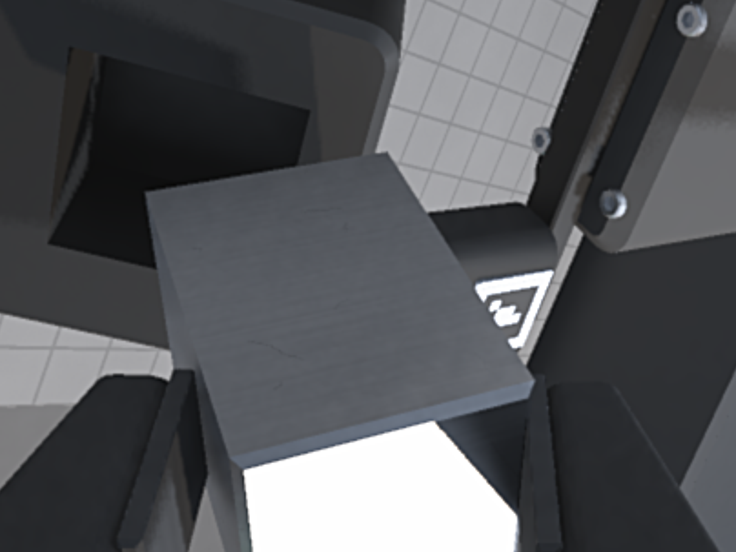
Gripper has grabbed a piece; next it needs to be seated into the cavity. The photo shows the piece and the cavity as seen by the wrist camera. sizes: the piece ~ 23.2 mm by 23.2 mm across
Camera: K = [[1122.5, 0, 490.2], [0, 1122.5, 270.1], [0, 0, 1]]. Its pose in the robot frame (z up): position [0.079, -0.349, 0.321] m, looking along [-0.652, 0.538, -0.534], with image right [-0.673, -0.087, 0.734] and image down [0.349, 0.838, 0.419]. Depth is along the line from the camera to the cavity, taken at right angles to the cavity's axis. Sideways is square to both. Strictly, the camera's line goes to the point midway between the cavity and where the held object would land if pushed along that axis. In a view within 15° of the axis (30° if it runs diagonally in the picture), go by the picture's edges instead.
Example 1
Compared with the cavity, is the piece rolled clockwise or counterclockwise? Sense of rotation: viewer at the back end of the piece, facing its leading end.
Counterclockwise
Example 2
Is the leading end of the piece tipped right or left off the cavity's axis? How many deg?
21° left
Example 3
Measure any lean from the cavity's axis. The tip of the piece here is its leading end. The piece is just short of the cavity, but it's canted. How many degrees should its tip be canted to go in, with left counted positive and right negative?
-21°
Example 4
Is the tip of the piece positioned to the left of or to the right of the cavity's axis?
Right
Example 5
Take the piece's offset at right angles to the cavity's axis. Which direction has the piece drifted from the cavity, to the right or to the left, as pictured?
It has drifted to the right.
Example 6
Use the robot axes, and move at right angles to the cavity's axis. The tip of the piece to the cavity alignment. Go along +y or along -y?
-y
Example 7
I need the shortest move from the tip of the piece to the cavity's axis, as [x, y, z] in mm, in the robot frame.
[8.9, -1.5, -9.1]
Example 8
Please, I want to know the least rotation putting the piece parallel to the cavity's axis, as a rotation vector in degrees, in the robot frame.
[1, 22, -2]
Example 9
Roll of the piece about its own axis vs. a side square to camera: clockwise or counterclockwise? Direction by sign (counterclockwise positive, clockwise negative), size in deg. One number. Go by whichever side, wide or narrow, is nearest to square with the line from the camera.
-15
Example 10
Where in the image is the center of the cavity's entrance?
(174, 179)
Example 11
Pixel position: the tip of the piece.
(276, 263)
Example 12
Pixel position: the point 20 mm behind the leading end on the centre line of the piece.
(332, 393)
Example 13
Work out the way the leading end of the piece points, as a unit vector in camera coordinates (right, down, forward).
[-0.39, -0.58, 0.72]
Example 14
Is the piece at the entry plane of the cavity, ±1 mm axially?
No
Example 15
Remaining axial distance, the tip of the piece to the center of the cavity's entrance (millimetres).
12.9 mm
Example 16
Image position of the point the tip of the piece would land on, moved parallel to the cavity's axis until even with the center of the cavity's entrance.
(291, 199)
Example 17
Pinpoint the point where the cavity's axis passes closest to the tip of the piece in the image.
(147, 243)
